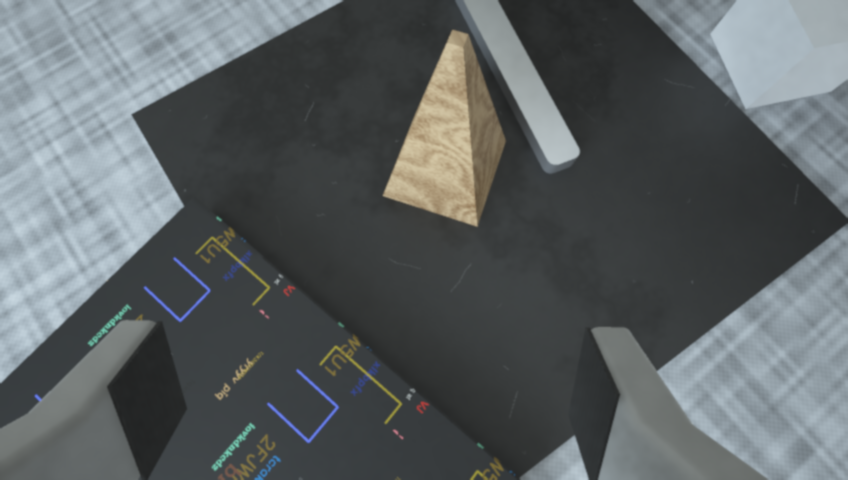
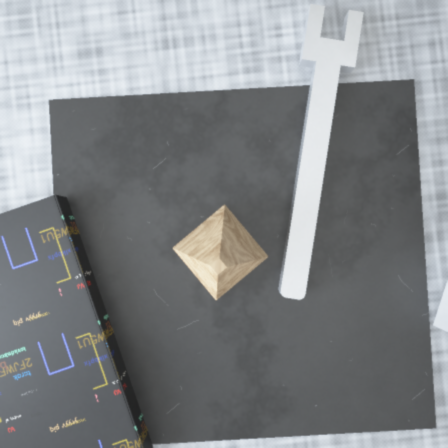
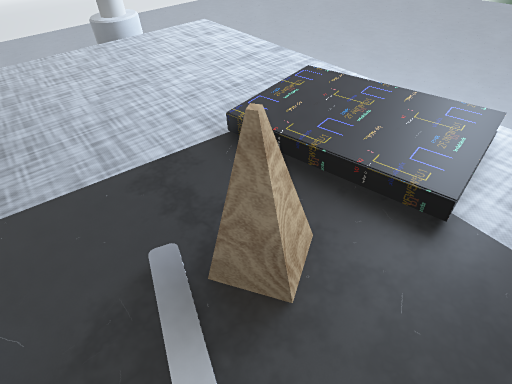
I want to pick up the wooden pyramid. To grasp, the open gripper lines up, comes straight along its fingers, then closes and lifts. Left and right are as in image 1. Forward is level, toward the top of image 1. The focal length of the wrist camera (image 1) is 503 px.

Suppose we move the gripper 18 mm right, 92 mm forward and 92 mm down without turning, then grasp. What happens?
A finger catches its edge, and pushes it aside.

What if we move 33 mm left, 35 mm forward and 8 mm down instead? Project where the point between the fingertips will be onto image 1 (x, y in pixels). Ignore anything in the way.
(247, 224)

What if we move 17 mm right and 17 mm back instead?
(457, 460)

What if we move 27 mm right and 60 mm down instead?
(477, 378)

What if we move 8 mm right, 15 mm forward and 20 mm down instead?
(415, 314)
